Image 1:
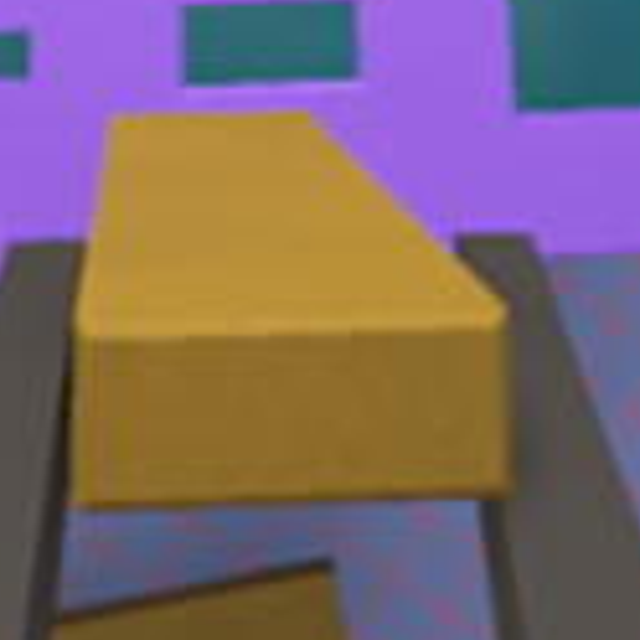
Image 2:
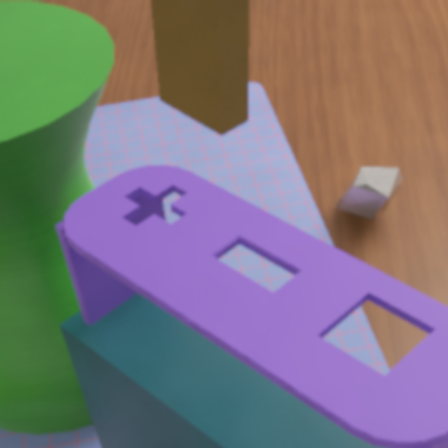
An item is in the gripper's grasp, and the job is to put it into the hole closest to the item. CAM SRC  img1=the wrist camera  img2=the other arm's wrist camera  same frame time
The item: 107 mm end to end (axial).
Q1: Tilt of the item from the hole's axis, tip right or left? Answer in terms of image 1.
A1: Left

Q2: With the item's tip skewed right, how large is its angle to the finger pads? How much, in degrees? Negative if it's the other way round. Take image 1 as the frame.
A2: -3.8

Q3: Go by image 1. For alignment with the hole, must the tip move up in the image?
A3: Yes

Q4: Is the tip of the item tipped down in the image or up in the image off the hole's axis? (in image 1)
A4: Down

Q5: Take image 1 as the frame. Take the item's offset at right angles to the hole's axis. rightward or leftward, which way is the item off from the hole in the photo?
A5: leftward

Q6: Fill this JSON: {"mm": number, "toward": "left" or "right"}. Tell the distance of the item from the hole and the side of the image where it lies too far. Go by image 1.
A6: {"mm": 7.0, "toward": "left"}
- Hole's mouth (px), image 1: x=270, y=44
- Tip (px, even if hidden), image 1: x=208, y=151
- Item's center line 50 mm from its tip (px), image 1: x=232, y=224
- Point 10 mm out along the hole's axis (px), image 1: x=272, y=51
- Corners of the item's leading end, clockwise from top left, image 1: x=117, y=118, x=298, y=115, x=299, y=184, x=116, y=188
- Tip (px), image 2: x=203, y=113
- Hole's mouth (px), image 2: x=255, y=262
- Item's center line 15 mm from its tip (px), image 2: x=200, y=39
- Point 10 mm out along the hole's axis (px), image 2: x=254, y=230
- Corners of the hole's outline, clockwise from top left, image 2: x=212, y=255, x=238, y=236, x=299, y=270, x=273, y=290
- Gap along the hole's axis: 40.1 mm
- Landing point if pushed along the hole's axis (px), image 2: x=217, y=263
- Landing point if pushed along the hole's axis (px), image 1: x=211, y=105

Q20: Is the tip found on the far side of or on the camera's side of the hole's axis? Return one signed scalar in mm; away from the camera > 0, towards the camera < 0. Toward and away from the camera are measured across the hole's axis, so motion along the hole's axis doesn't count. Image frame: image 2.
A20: 0.6
